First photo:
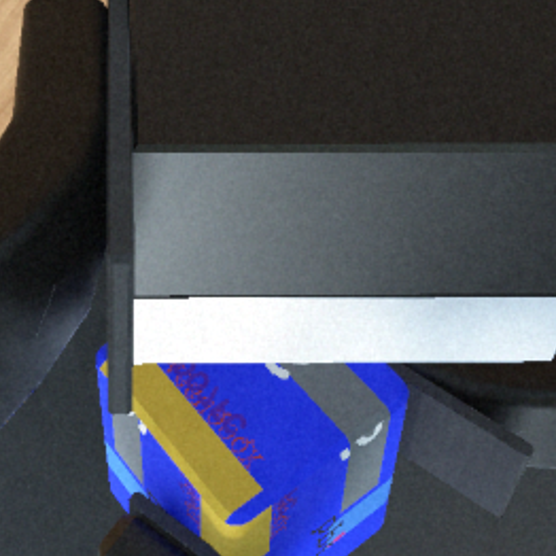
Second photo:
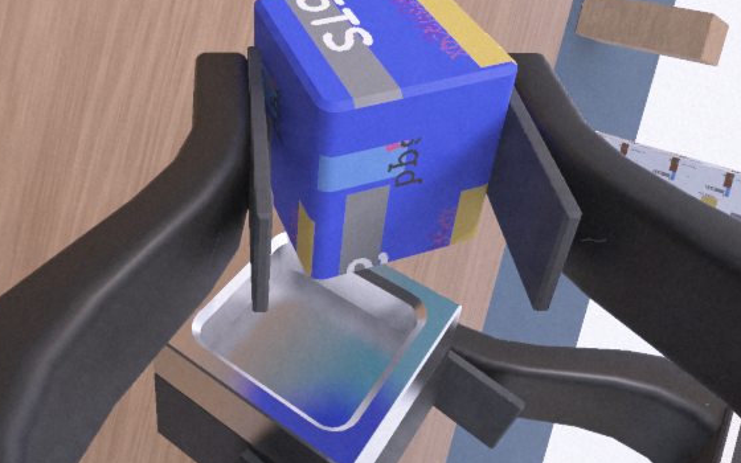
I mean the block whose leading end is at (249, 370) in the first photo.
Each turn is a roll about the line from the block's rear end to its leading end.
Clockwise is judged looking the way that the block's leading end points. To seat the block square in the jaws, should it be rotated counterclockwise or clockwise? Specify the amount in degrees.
17 deg clockwise

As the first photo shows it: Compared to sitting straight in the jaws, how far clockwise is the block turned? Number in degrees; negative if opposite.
+17
